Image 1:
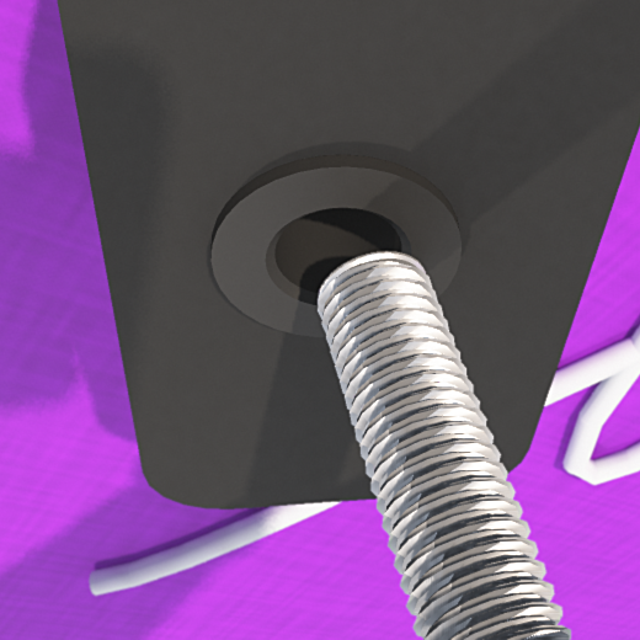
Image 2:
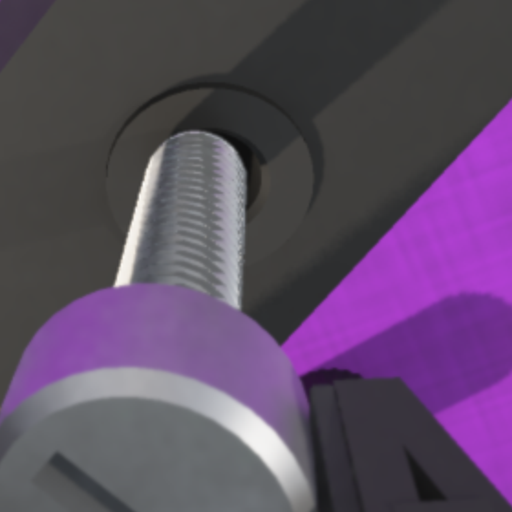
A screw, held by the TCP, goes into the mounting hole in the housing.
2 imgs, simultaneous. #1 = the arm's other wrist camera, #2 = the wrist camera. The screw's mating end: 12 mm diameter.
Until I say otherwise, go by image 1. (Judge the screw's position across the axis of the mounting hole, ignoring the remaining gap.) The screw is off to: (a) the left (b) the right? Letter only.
b
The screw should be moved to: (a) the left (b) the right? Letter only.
a
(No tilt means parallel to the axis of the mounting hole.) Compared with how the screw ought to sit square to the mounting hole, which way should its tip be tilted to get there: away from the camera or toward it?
Away from the camera
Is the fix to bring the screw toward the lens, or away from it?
Toward the lens, 1.5 mm.
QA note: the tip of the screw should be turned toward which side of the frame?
Right
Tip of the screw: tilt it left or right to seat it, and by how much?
Right by 10°
